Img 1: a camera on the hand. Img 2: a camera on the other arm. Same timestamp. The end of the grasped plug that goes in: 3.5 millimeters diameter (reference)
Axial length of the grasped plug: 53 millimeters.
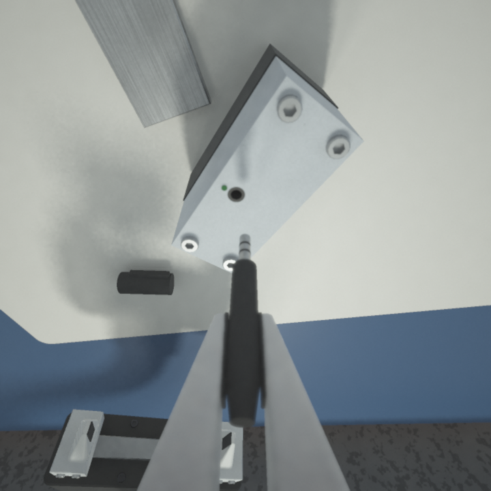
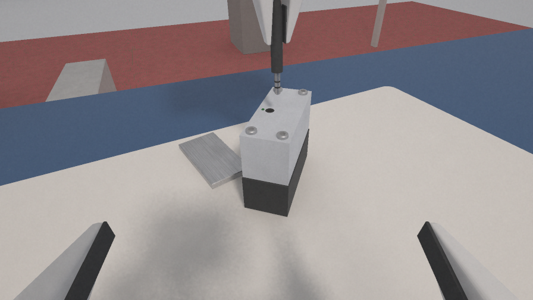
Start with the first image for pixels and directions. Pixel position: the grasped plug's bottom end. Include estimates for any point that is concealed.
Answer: [245, 237]
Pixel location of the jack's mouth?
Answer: [236, 194]
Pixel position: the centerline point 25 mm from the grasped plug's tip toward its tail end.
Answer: [244, 298]
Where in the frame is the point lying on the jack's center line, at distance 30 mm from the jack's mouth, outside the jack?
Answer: [234, 255]
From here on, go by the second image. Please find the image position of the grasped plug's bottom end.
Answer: [277, 93]
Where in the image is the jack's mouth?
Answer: [269, 110]
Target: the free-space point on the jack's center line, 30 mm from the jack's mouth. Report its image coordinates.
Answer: [269, 65]
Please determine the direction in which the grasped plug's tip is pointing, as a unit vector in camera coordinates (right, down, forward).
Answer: [0.04, 0.82, 0.57]
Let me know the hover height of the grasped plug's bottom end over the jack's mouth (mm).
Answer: 14
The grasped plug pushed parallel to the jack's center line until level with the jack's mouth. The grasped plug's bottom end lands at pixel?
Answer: [277, 114]
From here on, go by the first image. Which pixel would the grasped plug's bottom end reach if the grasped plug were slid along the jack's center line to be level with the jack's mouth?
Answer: [244, 211]
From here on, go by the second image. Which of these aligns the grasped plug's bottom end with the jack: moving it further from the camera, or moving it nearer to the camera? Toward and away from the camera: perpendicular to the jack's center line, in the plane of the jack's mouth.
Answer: Further
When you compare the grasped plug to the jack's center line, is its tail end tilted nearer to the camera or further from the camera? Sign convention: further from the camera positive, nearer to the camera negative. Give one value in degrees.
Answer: 2
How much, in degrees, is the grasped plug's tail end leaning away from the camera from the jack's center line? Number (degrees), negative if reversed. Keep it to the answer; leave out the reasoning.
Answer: 2
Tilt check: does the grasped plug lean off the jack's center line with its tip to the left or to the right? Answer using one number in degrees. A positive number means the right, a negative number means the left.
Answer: 1
